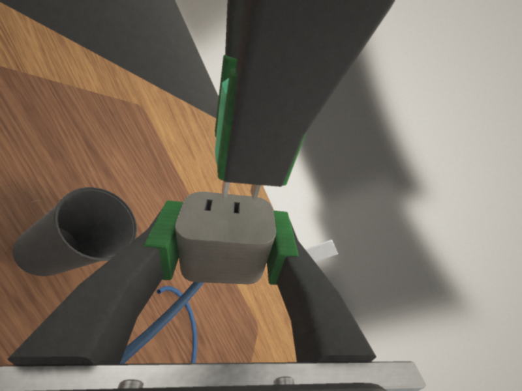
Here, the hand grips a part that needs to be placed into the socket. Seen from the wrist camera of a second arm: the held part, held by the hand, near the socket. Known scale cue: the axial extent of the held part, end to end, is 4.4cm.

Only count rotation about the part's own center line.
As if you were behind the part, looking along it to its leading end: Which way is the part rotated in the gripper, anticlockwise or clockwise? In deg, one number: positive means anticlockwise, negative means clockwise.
3

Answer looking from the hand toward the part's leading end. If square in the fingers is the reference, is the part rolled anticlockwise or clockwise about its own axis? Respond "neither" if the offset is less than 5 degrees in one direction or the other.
neither
